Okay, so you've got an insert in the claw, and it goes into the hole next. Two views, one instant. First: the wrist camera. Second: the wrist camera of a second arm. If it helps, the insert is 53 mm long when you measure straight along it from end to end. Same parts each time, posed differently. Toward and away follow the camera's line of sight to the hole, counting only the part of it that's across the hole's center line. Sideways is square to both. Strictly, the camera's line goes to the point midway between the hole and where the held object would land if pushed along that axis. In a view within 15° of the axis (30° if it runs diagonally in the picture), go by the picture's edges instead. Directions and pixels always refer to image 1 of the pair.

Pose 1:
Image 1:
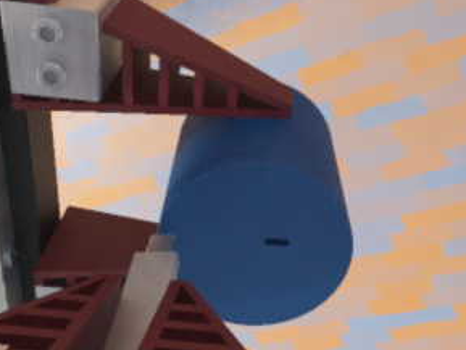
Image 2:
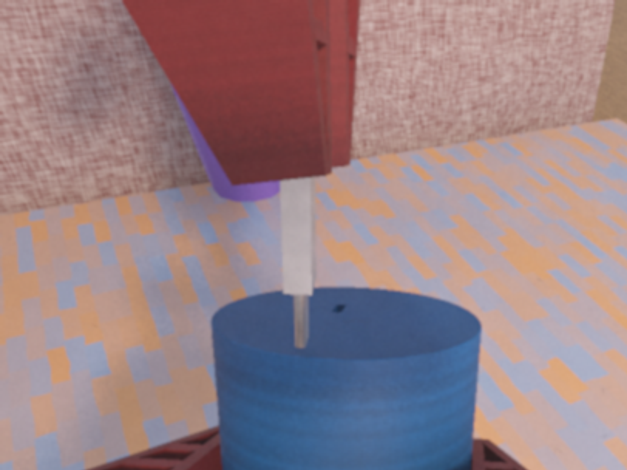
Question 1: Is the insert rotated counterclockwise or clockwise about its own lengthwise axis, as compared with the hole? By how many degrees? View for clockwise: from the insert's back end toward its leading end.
9° counterclockwise
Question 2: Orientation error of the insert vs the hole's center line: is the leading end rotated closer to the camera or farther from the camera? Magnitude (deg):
1° closer
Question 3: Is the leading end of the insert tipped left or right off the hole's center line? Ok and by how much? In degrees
2° right

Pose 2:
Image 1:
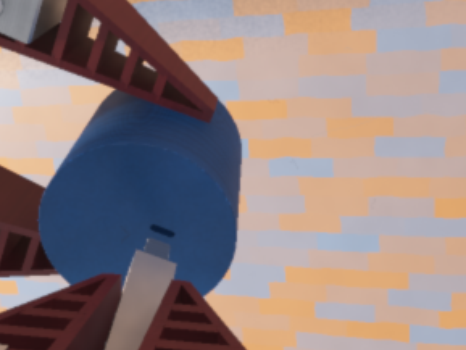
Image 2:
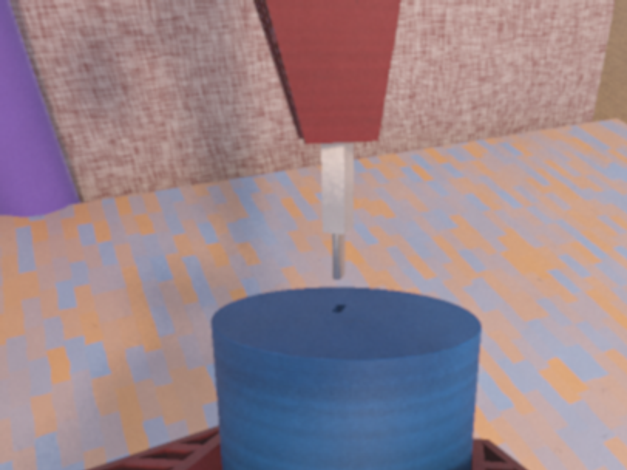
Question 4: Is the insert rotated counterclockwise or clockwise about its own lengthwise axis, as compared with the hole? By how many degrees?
0°
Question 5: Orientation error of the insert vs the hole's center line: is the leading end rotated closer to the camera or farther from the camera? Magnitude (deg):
0°
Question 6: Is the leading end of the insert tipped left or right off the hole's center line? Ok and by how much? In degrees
0°

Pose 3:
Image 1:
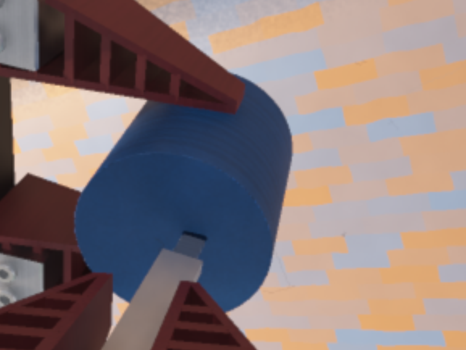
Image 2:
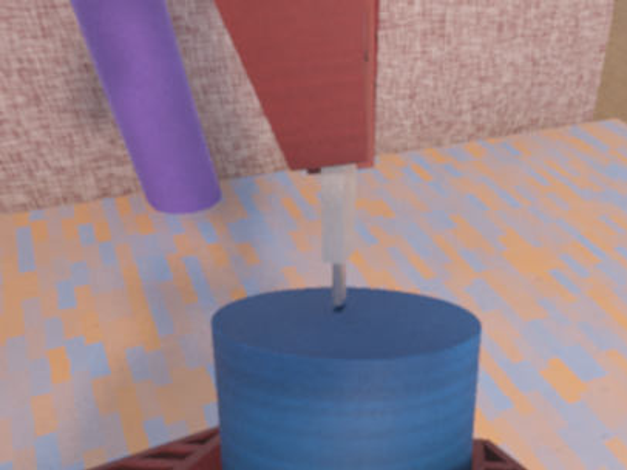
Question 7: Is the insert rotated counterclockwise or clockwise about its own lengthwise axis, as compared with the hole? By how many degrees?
3° clockwise
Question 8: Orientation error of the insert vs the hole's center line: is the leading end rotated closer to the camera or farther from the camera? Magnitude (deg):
2° closer
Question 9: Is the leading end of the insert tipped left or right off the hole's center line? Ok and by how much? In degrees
5° right

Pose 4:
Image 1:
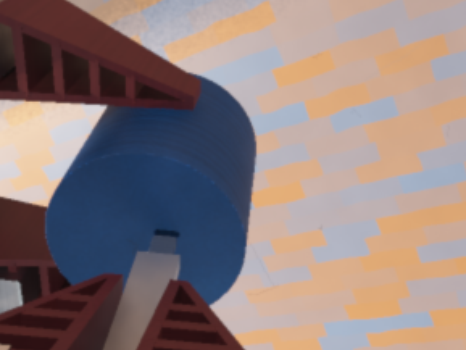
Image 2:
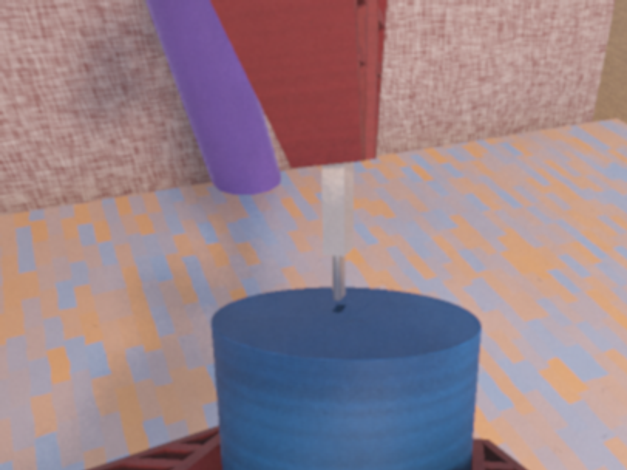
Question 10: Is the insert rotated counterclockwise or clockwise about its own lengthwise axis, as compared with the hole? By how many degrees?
0°
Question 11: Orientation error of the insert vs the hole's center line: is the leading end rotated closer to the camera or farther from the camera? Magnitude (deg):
0°
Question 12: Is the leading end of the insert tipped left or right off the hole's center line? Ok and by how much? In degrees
0°

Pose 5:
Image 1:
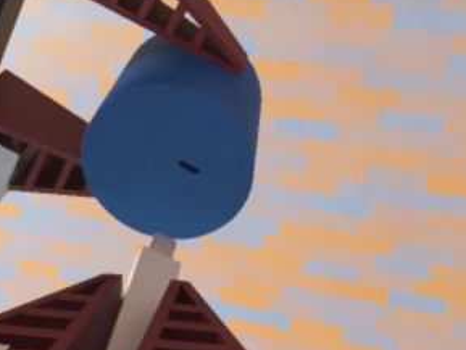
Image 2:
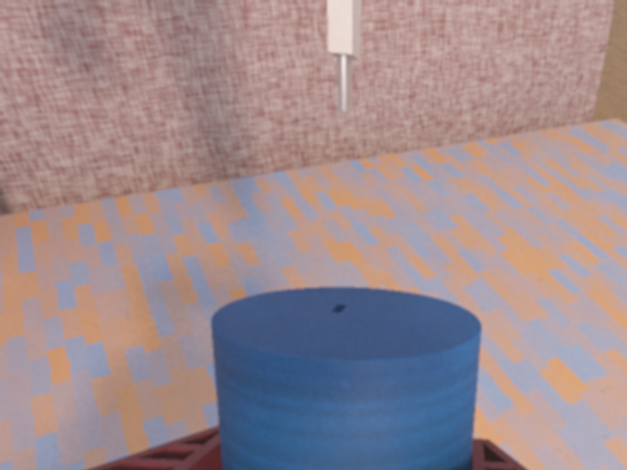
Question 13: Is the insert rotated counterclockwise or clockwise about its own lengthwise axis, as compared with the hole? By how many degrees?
1° counterclockwise
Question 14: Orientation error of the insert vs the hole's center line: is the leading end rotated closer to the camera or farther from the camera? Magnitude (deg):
0°
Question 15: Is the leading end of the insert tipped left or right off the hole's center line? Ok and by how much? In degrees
0°
